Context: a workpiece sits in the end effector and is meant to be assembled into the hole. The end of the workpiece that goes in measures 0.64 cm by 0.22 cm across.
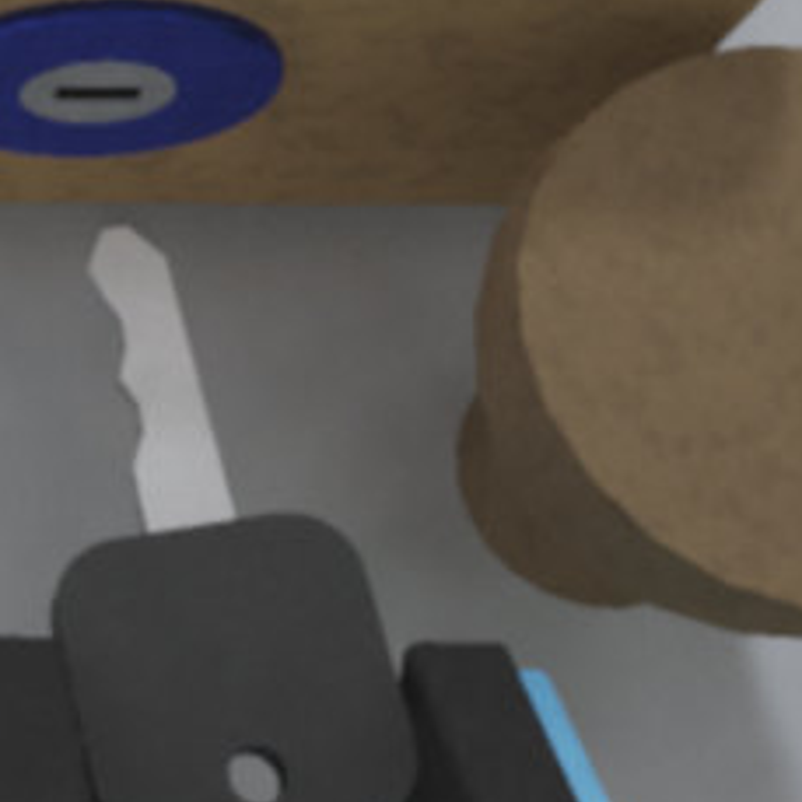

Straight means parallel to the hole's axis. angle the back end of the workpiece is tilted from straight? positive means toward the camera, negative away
+3°

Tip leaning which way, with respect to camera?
Away from the camera.

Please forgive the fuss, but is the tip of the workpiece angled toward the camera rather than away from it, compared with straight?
No

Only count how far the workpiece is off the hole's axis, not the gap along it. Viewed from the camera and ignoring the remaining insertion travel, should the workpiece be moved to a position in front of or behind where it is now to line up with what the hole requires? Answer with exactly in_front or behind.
behind

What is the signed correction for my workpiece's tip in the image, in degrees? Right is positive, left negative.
11°

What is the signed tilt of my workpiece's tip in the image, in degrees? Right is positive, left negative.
-11°
